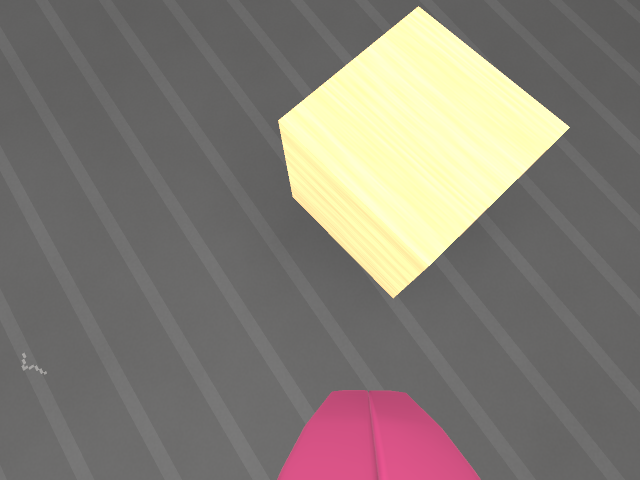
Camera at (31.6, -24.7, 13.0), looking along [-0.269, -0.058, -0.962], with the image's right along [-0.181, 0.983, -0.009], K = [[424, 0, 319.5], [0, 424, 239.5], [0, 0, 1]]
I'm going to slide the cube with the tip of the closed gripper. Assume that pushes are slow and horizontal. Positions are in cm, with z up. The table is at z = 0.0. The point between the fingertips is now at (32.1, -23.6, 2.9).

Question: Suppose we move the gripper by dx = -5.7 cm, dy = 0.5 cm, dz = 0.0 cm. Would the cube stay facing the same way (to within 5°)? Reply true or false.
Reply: false
